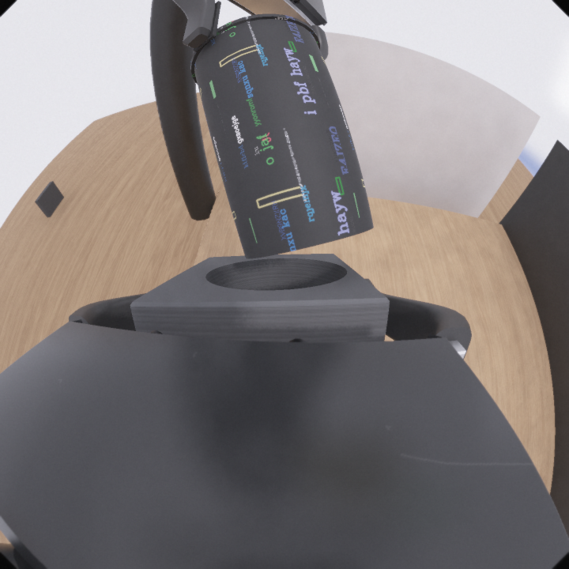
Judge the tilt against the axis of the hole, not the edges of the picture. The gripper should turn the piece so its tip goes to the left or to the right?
So the tip goes to the left.
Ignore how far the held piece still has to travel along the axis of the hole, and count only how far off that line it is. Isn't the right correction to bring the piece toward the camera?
No
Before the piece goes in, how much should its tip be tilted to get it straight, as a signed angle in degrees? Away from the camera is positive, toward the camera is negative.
+2°
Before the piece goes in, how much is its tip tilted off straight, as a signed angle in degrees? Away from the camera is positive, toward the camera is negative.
-2°
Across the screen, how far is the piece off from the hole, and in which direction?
14.2 mm to the right
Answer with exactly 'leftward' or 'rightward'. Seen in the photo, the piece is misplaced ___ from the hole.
rightward
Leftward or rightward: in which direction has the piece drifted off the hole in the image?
Rightward
